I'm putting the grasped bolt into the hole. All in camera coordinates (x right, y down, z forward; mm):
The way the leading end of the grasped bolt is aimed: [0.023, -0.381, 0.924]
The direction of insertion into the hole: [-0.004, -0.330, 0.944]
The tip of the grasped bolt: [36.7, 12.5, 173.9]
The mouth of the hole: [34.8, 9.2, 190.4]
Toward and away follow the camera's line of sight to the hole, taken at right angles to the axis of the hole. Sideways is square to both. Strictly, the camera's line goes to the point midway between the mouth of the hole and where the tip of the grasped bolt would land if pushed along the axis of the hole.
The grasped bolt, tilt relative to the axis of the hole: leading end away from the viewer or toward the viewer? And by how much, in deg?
Toward, 2 degrees

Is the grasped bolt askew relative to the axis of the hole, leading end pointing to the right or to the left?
Right

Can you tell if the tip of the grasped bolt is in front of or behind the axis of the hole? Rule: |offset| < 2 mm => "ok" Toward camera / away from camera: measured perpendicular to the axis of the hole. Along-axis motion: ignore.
ok

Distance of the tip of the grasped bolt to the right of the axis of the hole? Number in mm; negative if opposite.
+3
